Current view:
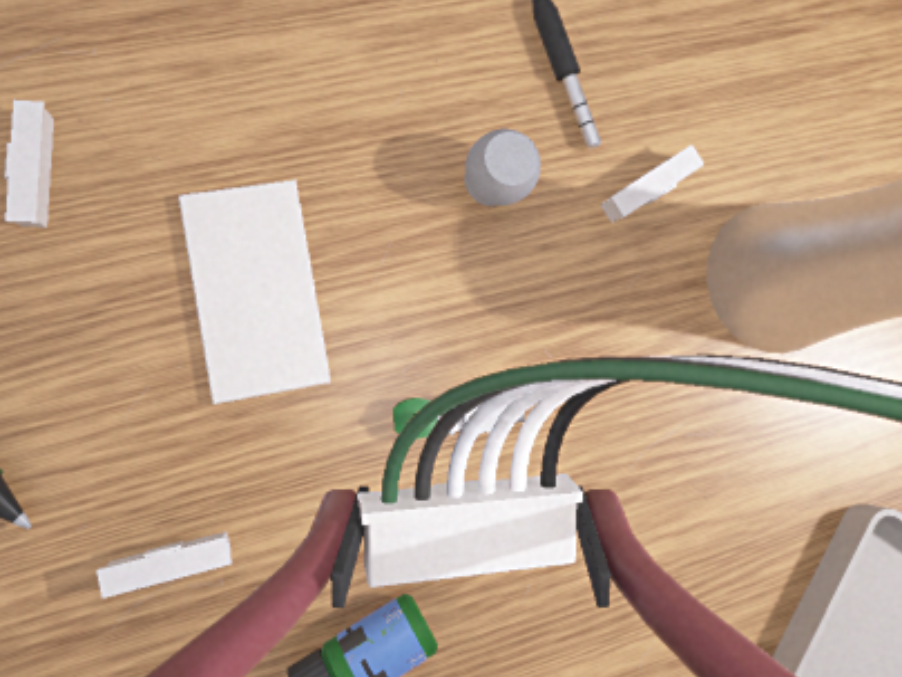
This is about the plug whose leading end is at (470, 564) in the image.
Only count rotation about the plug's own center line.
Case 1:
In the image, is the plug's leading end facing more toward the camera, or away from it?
Away

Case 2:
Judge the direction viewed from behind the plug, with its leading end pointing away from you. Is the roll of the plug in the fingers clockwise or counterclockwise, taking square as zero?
Counterclockwise

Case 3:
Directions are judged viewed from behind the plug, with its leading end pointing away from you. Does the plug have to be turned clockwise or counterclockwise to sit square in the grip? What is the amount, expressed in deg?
Clockwise, 13°

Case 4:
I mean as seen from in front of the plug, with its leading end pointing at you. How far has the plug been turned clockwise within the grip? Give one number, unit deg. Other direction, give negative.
+13

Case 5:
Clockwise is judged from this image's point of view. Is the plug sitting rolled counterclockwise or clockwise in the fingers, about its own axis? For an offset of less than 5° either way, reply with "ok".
Counterclockwise
